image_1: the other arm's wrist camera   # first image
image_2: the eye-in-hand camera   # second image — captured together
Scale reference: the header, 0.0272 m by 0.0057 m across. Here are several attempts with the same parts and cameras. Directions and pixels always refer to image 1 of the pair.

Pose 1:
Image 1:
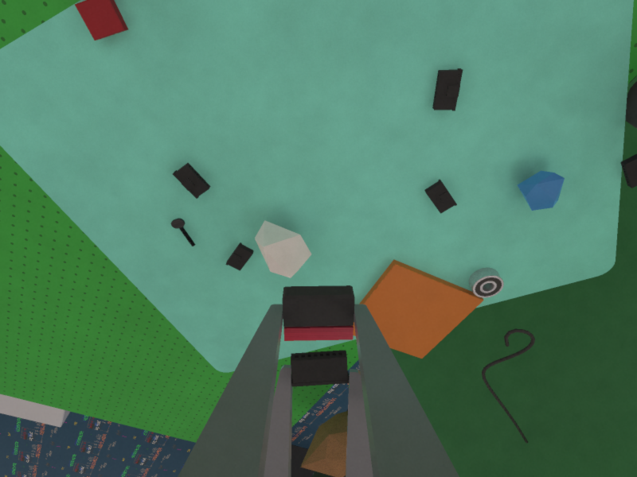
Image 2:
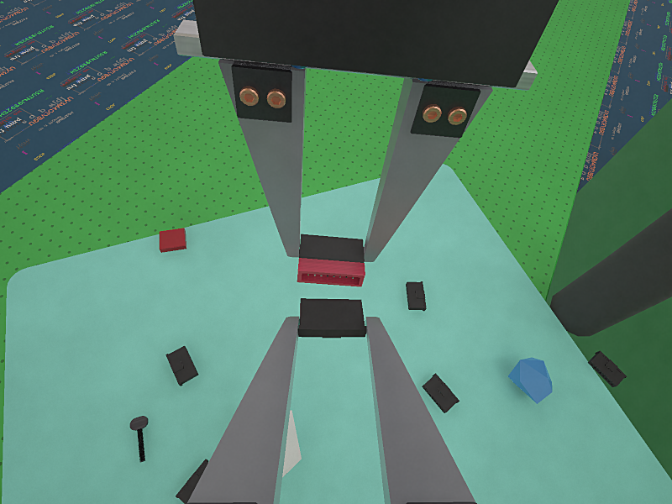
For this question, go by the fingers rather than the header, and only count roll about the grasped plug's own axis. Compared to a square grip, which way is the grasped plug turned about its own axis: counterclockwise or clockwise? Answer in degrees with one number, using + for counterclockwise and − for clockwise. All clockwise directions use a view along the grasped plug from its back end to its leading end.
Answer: -6
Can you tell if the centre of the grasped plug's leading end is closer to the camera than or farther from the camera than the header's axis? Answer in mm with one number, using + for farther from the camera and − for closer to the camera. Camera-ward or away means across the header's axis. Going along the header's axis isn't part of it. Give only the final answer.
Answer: 0.0
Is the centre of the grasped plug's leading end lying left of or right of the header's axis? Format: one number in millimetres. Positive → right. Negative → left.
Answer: 0.0
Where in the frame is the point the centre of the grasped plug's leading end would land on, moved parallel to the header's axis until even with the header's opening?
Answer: [318, 333]
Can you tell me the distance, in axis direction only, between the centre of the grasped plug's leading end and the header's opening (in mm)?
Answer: 12.8

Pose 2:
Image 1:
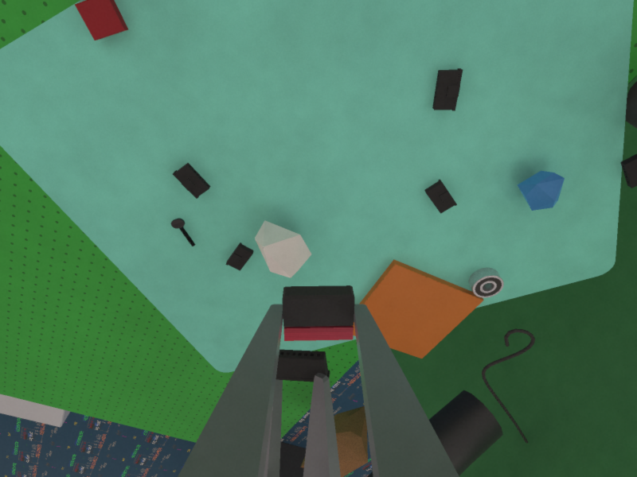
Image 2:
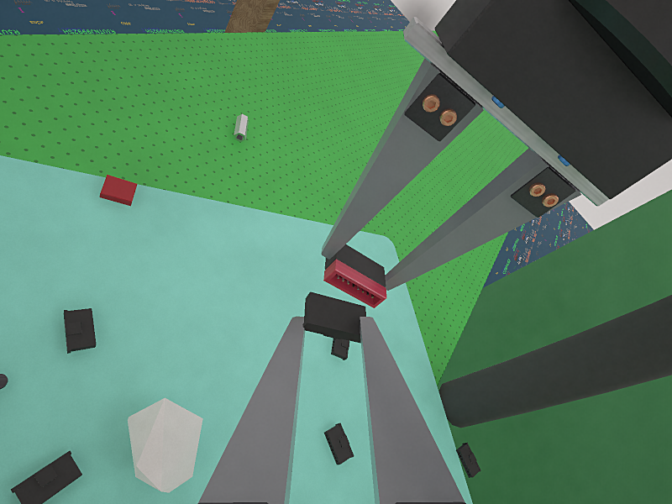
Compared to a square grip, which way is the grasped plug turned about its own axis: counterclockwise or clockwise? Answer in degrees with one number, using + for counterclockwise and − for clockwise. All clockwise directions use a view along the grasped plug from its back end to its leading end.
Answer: -24
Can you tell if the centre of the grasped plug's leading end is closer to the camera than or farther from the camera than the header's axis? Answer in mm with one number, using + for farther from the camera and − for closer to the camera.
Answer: +1.2
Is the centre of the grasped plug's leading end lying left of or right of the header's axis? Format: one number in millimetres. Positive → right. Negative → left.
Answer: -10.4
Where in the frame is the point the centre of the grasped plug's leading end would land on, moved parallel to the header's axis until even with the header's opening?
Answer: [296, 332]
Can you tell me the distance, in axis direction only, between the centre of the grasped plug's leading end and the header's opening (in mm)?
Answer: 12.8

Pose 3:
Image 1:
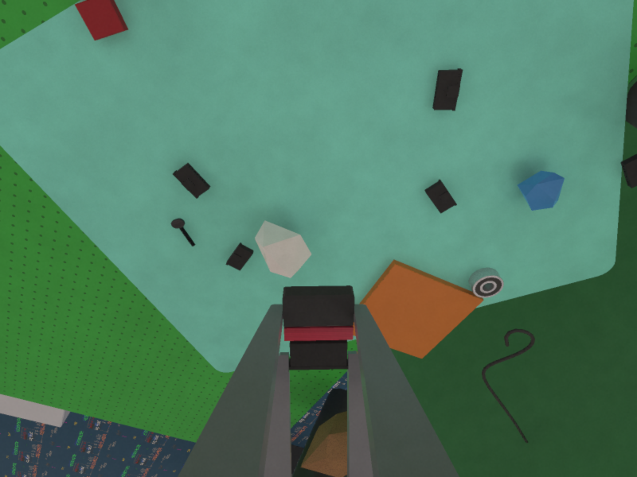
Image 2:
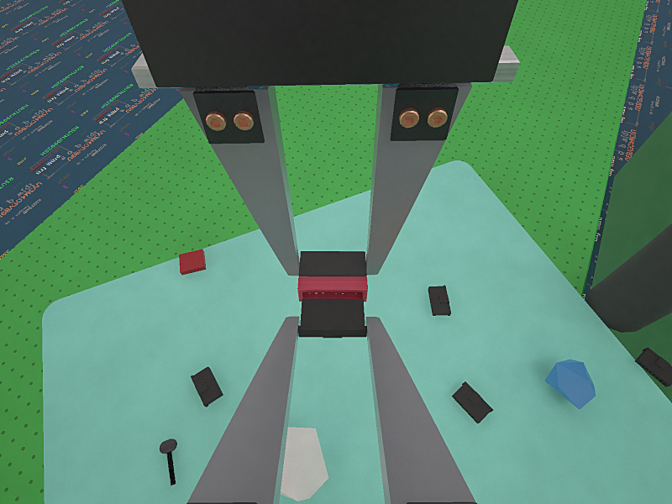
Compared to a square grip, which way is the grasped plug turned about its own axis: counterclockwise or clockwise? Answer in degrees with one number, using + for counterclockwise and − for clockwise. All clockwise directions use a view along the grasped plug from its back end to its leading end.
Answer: 0
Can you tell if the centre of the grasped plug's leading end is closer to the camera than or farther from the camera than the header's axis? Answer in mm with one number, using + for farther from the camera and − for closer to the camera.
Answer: 0.0
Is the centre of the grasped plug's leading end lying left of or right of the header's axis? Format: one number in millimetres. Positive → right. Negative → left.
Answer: 0.0
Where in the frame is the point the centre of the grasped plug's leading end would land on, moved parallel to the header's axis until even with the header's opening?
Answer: [318, 334]
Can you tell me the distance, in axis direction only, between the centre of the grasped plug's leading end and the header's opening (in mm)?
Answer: 3.2

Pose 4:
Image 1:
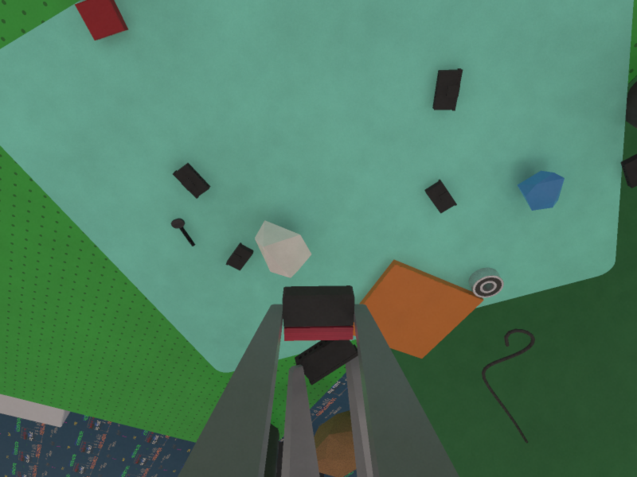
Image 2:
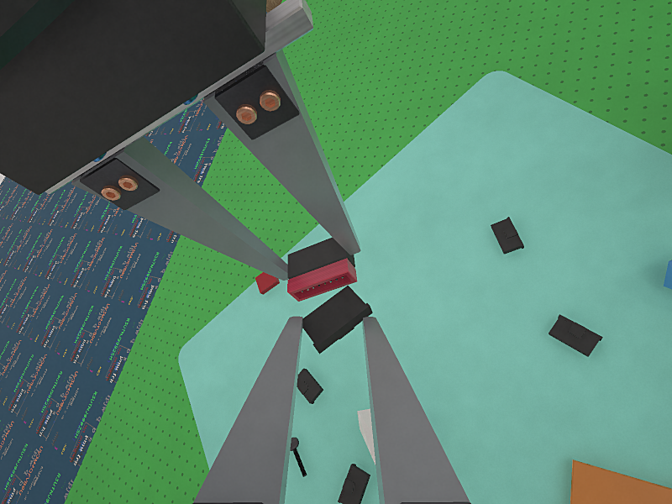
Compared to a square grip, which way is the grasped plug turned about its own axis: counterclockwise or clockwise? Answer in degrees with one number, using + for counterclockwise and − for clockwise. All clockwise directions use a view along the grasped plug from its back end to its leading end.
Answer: +20
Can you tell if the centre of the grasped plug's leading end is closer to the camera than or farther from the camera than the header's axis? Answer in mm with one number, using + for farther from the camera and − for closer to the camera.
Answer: +2.0
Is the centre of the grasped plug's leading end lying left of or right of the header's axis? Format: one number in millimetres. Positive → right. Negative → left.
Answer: 0.0
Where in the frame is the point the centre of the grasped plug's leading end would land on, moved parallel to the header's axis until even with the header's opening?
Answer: [318, 331]
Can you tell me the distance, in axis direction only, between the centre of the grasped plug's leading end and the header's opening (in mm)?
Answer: 8.8
